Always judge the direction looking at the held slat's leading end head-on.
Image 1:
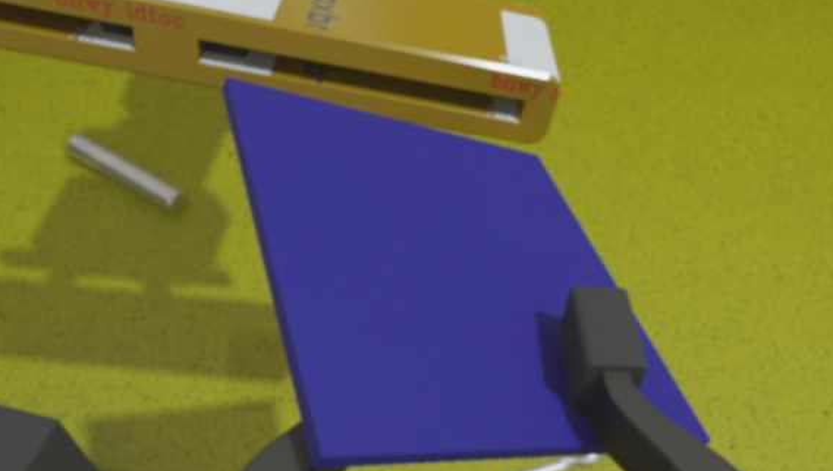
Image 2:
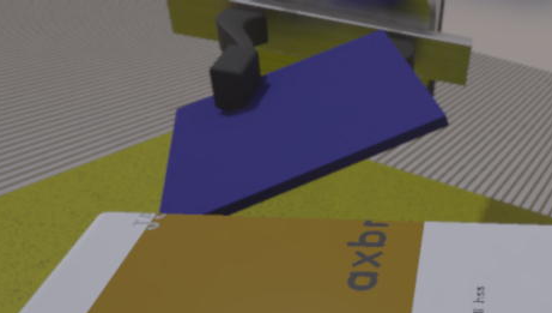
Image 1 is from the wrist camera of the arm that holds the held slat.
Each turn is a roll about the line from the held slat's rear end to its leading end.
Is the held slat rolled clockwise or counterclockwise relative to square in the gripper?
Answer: Counterclockwise
